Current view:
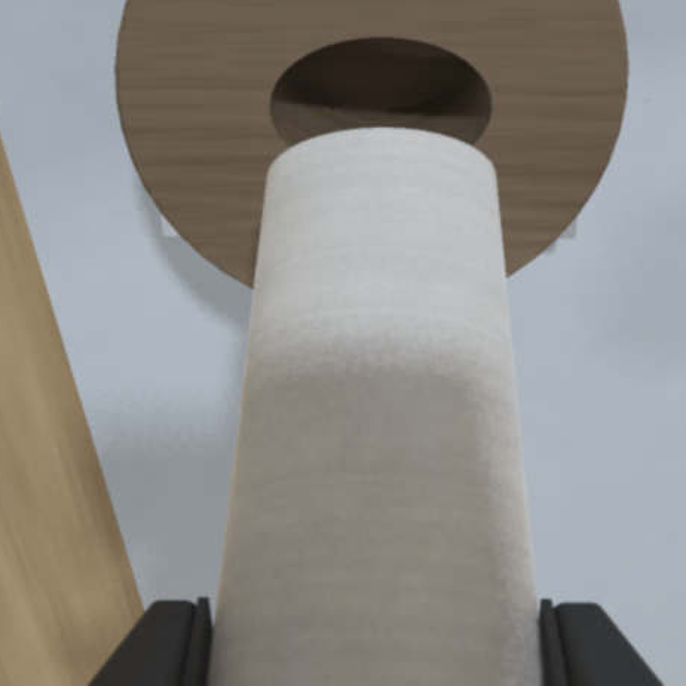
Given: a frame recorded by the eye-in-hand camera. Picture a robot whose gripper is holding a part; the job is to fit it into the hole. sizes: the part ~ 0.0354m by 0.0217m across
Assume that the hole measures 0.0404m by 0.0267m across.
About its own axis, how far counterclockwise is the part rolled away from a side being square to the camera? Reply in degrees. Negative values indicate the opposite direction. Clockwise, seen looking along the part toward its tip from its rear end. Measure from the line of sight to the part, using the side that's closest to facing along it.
+1.4
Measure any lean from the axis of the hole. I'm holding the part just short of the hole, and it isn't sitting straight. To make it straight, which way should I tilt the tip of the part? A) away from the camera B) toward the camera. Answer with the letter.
A
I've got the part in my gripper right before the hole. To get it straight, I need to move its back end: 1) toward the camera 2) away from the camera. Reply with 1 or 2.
1
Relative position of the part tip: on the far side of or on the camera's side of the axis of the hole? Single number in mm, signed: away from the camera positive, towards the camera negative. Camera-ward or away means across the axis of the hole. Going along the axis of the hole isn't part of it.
-0.4
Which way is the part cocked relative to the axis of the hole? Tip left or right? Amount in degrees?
right, 1.3°
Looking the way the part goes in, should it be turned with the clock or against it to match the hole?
With it
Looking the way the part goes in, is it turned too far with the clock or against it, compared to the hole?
Against it
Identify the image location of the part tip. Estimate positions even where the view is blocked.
(380, 175)
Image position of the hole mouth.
(380, 108)
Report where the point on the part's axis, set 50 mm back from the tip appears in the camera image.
(377, 457)
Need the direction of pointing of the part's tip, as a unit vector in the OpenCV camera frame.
[0.05, -0.74, 0.67]
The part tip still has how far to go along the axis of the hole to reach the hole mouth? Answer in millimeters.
30.2 mm
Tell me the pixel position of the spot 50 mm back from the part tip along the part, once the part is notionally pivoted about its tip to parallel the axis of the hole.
(384, 358)
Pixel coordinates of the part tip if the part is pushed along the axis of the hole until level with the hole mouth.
(379, 106)
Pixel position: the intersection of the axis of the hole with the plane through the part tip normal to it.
(381, 177)
